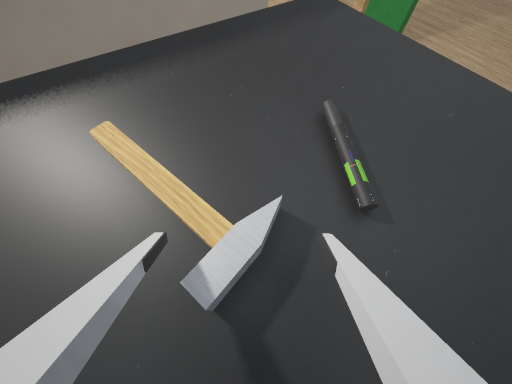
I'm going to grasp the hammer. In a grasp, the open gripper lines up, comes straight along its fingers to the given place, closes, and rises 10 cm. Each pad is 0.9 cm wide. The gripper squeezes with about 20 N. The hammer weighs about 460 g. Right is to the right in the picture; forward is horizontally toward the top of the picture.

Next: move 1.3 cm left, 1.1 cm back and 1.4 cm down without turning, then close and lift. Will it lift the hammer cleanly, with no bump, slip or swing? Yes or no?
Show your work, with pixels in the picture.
Open fingertips: (154, 256) and (299, 258)
Their height above the table: 2.4 cm
Way in: clear.
The fingers overlap it by 0.8 cm from their tips.
They meet a corner or a slope.
That's too steep for friction to hold.
Answer: No
